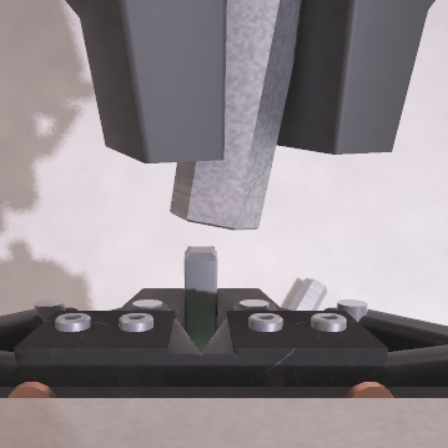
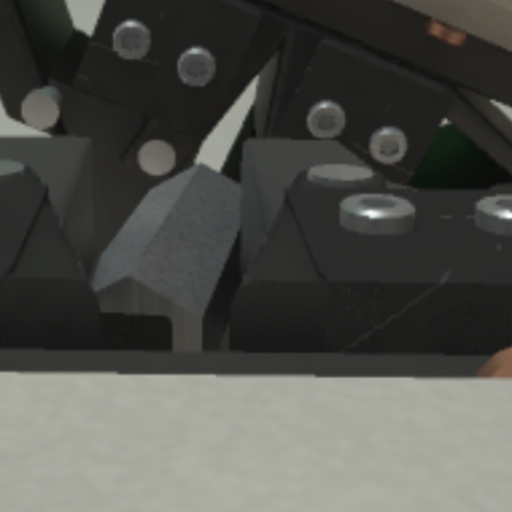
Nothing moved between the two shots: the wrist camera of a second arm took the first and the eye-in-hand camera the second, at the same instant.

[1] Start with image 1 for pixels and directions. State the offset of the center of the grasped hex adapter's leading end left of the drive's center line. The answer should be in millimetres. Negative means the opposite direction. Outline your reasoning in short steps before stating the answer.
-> Leading end at [213, 221], drive at [200, 249]
Gap along the axis ≈ 10.1 mm
Pushed straight on, it lands at [212, 286]
Its miss has a component of 12.1 px right
Scale that way ≈ 5.76 px/mm
Offset = 12.1 / 5.76 = 2.1 mm
Final answer: -2.1
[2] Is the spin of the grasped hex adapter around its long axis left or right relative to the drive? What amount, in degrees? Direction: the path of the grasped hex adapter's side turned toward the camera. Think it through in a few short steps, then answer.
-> Across its leading end, its midline runs from [177, 217] to [247, 225]
Matched to the drive, that would run from [174, 214] to [252, 228]
So it's rolled about 24° right
Final answer: right, 24 degrees
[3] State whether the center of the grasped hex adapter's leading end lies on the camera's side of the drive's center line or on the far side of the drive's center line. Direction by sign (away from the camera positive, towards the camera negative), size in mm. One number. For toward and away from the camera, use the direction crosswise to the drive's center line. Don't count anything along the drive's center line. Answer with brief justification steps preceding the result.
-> Image 1: leading end at [213, 221], drive at [200, 249]
Image 2: leading end at [202, 219], drive at [152, 339]
Let g be the gap along the axis, d the offset away from image 1's camera, and s the offset to the right in image 1
s ≈ 2.1 mm
In image 1 it looks 4.0 mm out along the axis: 0.96 g + 0.29 d = 4.0
In image 2 it looks -13.4 mm out along the axis: 0.4 g + 0.86 d - 0.32 s = -13.4
Solving: g = 10.0 mm, d = -19.5 mm
Final answer: -19.5
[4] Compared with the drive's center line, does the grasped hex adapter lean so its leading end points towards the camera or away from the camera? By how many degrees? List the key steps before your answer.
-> If it were straight, the grasped hex adapter would be seen about 77° from end-on
It's seen about 83° from end-on
Its tail end leans 83 - 77 = 6° away from the camera, so its leading end points towards the camera
Final answer: towards, 6 degrees
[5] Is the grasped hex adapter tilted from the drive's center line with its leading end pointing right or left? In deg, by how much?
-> left, 10 degrees
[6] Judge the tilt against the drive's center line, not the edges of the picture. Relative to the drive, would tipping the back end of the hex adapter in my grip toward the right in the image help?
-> No
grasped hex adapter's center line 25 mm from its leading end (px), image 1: [248, 26]
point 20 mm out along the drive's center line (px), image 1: [200, 138]
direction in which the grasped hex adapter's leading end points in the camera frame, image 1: [-0.17, 0.93, 0.32]
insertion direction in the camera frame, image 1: [0.00, 0.90, 0.43]
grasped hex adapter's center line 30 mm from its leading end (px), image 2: [141, 334]
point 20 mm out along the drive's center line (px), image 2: [149, 416]
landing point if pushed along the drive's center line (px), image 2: [199, 194]
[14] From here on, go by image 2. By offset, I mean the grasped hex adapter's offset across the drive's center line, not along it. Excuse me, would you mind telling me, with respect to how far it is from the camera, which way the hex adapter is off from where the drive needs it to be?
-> Too near the camera
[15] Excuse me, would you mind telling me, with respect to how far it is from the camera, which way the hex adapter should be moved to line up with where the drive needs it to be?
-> Farther from the camera
